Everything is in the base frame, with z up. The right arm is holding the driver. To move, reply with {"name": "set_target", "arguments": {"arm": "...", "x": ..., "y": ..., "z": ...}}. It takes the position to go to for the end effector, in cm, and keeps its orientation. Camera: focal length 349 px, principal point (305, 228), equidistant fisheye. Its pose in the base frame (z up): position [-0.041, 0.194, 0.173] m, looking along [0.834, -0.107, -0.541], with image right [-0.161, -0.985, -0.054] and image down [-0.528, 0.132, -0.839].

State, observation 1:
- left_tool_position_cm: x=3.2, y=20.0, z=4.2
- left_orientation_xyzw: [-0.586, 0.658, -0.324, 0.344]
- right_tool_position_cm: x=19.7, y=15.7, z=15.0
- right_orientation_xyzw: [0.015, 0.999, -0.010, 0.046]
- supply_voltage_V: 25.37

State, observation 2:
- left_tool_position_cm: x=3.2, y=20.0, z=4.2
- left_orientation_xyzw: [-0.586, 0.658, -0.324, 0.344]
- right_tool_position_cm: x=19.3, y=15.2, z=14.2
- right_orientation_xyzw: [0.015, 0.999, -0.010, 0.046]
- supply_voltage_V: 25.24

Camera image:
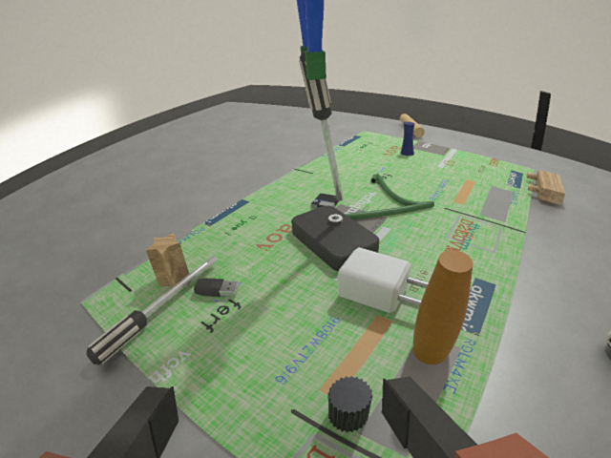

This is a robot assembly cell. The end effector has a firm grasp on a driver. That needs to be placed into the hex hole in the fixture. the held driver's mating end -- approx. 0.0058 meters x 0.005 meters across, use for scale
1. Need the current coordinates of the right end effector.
x=19.3, y=15.2, z=14.2
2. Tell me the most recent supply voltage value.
25.24 V
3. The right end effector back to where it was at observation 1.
{"name": "set_target", "arguments": {"arm": "right", "x": 19.7, "y": 15.7, "z": 15.0}}
